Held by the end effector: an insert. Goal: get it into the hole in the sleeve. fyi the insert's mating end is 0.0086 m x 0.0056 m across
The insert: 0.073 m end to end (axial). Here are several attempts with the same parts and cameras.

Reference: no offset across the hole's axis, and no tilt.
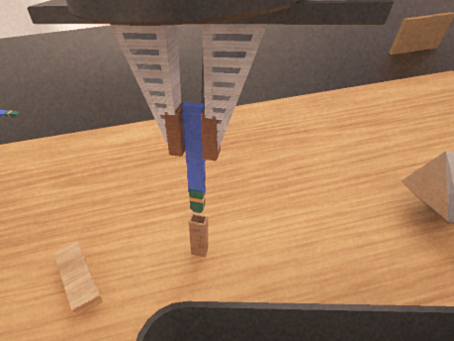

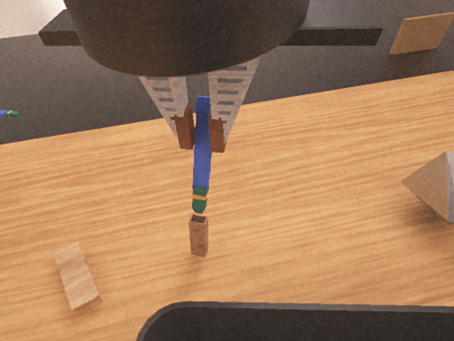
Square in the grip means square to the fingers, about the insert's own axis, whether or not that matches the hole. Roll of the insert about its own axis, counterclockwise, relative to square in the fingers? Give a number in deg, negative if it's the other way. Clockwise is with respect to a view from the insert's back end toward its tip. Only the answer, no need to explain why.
-1
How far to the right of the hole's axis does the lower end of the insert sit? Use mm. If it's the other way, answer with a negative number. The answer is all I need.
0.6
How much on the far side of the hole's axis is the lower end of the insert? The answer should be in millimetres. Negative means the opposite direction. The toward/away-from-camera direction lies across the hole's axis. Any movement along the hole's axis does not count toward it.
1.7
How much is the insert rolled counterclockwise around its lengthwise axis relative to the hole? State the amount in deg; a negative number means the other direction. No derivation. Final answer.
-1
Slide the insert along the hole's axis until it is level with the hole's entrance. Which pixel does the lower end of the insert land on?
(199, 217)
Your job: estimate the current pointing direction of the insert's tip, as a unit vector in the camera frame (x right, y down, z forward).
[-0.03, 0.87, 0.50]

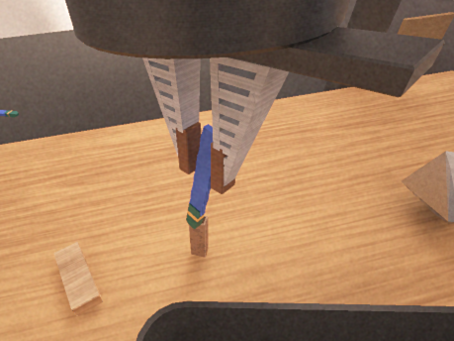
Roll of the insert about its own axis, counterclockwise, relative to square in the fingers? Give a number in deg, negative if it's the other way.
0
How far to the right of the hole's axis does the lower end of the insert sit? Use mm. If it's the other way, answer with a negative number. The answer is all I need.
-3.7
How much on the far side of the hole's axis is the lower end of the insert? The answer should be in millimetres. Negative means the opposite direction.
-9.6
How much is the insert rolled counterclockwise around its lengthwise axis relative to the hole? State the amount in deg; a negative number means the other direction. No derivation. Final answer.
-29
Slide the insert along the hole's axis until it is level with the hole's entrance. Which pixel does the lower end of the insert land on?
(193, 230)
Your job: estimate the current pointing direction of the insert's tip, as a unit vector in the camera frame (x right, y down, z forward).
[-0.11, 0.64, 0.76]

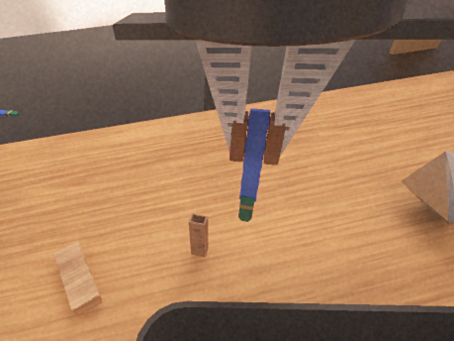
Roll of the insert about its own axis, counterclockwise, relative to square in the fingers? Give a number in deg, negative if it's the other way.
-4
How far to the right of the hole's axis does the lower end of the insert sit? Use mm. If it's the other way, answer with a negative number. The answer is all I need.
31.0
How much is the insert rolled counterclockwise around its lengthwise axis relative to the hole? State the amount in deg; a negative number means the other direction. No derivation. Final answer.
0
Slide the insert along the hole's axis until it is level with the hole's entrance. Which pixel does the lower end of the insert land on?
(244, 220)
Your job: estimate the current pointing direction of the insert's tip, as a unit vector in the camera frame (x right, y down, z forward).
[0.02, 0.80, 0.60]

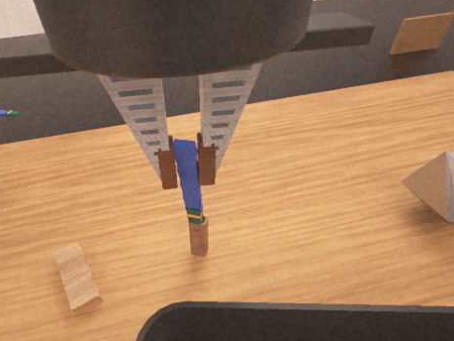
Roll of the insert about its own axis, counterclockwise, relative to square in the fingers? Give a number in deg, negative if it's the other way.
-19
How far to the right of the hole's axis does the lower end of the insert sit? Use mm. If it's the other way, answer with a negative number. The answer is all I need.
-1.3
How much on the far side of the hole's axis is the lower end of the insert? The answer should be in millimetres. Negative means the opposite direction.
-4.0
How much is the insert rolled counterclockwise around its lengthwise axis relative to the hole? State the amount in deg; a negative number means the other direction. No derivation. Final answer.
2
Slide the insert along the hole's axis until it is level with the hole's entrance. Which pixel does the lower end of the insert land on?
(196, 223)
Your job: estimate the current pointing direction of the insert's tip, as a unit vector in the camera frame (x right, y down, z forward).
[0.11, 0.55, 0.83]

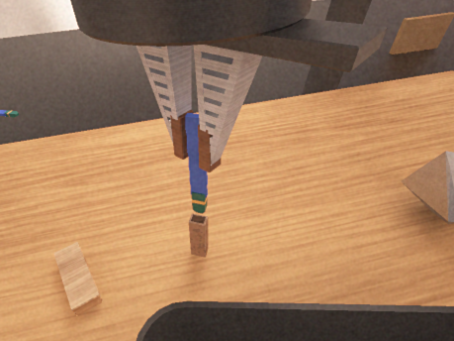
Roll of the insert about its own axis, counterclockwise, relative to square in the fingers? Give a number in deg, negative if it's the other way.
25
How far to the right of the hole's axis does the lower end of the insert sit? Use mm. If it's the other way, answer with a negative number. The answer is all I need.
1.3
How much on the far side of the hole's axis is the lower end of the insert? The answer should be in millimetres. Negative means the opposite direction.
4.2
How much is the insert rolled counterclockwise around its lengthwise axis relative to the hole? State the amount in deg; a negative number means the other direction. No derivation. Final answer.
-1
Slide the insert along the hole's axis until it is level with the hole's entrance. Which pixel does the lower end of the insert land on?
(200, 214)
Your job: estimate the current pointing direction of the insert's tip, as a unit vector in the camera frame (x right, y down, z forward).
[0.06, 0.66, 0.75]

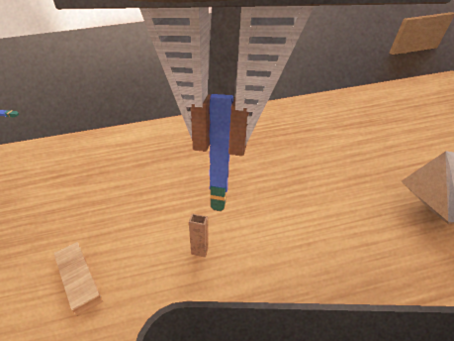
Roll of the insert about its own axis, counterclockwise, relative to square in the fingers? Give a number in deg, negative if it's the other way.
0
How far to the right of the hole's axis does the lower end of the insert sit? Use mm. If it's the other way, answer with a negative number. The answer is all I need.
12.9
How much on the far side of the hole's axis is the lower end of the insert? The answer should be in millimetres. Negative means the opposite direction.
-2.9
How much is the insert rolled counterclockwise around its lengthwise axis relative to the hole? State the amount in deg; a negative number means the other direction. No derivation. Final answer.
0
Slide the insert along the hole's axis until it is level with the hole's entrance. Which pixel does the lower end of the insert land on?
(217, 222)
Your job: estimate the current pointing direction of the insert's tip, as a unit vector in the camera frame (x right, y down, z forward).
[0.06, 0.71, 0.70]

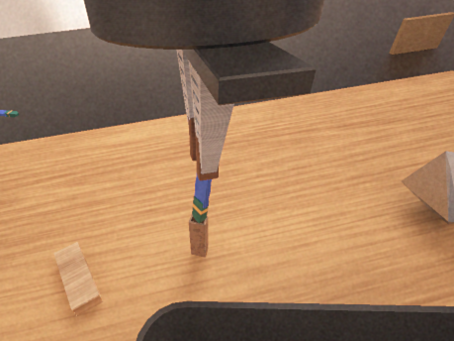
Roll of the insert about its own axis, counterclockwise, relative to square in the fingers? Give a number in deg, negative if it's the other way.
27
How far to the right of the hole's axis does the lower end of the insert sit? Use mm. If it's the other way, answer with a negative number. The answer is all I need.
0.3
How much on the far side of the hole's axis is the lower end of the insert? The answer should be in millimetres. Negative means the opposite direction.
-1.4
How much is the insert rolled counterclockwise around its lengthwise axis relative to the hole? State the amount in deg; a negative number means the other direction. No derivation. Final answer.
-37
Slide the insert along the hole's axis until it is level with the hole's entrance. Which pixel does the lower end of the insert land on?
(198, 220)
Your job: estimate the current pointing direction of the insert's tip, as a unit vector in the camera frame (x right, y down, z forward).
[-0.05, 0.70, 0.71]
